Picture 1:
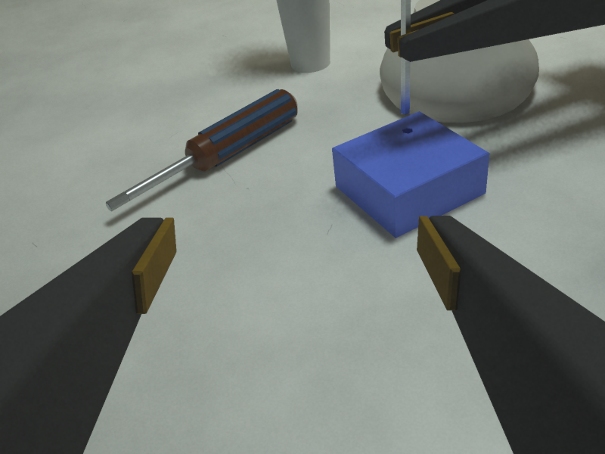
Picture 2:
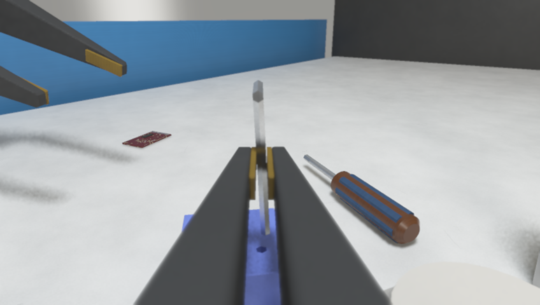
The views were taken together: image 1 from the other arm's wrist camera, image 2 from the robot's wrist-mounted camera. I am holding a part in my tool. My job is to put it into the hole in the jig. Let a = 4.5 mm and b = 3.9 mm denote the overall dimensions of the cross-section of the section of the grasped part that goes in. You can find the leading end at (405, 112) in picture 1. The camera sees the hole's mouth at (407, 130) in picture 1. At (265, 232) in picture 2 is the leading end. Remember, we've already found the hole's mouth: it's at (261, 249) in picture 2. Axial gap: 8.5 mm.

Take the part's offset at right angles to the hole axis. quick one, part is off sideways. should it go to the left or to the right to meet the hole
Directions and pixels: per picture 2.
to the left

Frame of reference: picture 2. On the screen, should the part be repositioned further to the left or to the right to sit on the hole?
It should be repositioned further to the left.

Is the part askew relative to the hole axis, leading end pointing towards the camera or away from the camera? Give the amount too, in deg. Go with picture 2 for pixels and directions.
0°

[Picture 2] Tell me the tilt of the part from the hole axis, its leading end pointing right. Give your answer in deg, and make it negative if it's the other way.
2

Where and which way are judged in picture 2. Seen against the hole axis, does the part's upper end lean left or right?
left

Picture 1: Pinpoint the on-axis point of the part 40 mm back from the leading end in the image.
(405, 26)

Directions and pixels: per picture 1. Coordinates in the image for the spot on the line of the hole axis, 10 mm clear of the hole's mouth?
(407, 111)

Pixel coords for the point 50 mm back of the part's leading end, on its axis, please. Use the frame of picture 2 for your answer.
(259, 121)

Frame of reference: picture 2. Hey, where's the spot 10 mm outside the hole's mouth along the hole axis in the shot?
(261, 229)

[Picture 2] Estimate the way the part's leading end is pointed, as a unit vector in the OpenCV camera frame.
[0.04, 0.93, 0.37]

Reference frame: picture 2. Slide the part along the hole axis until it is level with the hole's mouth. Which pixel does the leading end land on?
(265, 248)

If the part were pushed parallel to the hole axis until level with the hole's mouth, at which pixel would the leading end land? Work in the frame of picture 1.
(405, 128)

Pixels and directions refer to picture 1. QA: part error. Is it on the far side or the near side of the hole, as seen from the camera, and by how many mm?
Far side, 2 mm

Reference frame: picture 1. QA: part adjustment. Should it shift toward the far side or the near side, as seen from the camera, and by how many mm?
Near side, 2 mm
